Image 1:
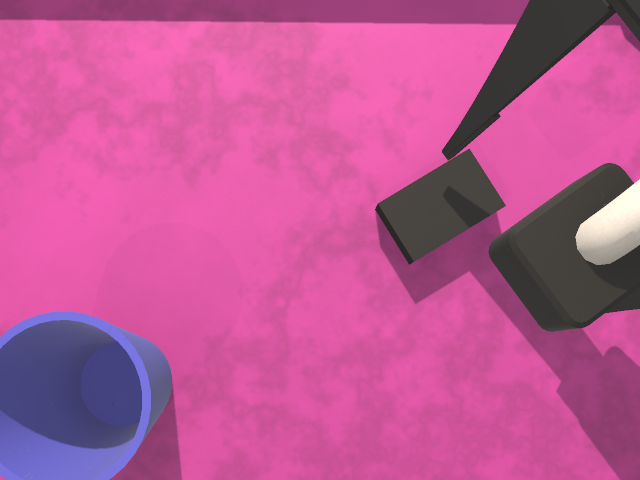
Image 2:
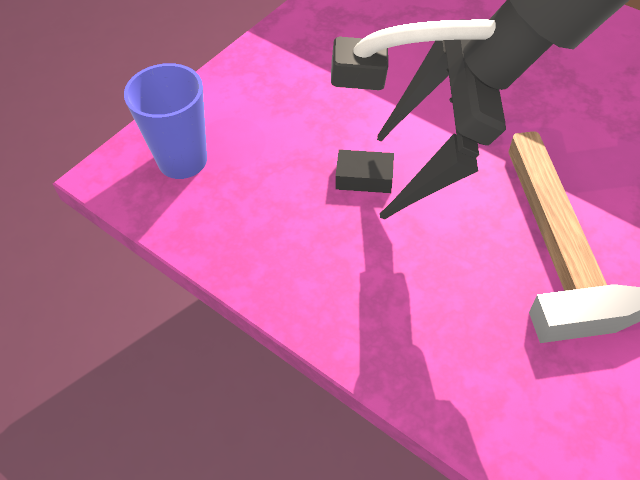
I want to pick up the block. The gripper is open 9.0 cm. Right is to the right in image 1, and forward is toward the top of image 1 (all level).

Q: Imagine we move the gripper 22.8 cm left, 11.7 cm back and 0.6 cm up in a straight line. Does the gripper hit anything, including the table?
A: Yes.
